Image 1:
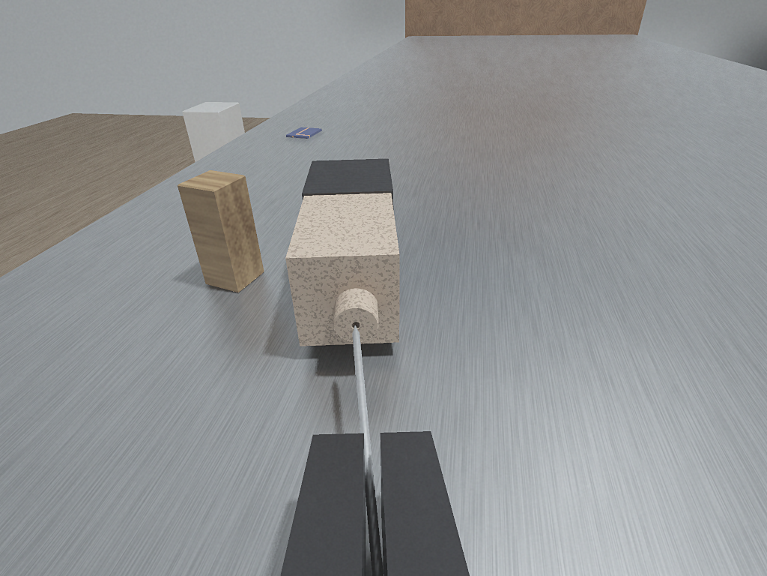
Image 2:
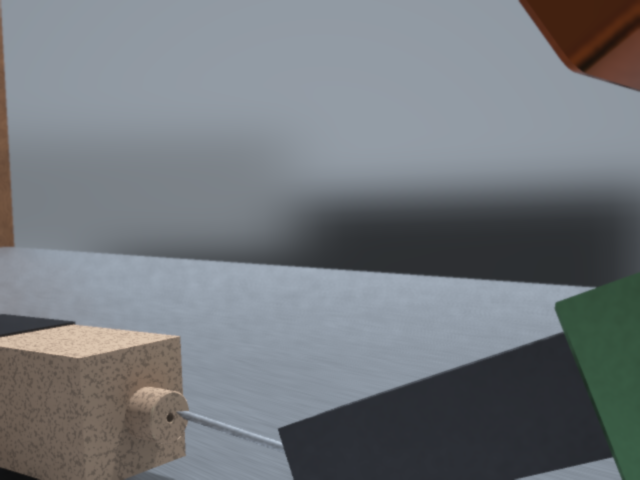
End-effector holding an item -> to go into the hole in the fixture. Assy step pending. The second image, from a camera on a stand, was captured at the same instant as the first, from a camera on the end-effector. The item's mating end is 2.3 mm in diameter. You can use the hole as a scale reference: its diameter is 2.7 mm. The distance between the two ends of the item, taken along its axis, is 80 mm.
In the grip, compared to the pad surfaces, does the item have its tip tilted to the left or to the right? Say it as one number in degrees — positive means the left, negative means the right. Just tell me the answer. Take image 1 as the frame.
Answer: +4
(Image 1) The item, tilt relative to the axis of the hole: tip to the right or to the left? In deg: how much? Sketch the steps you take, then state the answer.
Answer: Tip at (355,325)
50 mm back along its center line: (368,476)
If it were straight, that would be at (351,461)
The difference has a component of 18.1 px to the right
At about 4.27 px/mm, that's 18.1 / 4.27 = 4.2 mm
Its tail end leans asin(4.2 / 50) = 5° that way, so its tip points to the left
Answer: left, 5 deg
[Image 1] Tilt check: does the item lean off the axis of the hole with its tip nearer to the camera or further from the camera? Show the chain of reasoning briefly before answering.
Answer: Tip at (355,325)
50 mm back along its center line: (368,476)
If it were straight, that would be at (351,461)
The difference has a component of 17.3 px further from the camera
At about 2.6 px/mm, that's 17.3 / 2.6 = 6.7 mm
Its tail end leans asin(6.7 / 50) = 8° that way, so its tip points nearer to the camera
Answer: nearer
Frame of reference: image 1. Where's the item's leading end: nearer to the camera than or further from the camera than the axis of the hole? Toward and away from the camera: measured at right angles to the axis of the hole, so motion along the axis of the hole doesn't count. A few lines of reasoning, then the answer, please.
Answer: Image 1: tip at (355,325), hole at (355,325)
Image 2: tip at (176,412), hole at (170,417)
Let g be the gap along the axis, d the offset away from image 1's camera, and s the offset to the right in image 1
s ≈ -0.2 mm
In image 1 it looks 0.1 mm out along the axis: 0.62 g + 0.78 d = 0.1
In image 2 it looks -1.8 mm across the axis (down is positive): 0.95 d - 0.3 s = -1.8
Solving: g = 2.6 mm, d = -2.0 mm
Answer: nearer
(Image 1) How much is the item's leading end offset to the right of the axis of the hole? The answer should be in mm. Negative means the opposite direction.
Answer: -0.2
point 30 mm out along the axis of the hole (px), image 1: (354,393)
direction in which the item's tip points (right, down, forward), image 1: [-0.11, -0.66, 0.74]
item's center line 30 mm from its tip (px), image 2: (260,440)
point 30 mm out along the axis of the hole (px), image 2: (248,433)
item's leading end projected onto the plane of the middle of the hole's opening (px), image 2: (170,410)
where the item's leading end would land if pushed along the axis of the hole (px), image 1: (355,320)
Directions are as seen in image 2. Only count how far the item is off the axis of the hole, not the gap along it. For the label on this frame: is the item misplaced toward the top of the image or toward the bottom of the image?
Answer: Top
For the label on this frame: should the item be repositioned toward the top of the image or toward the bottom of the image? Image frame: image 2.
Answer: Bottom
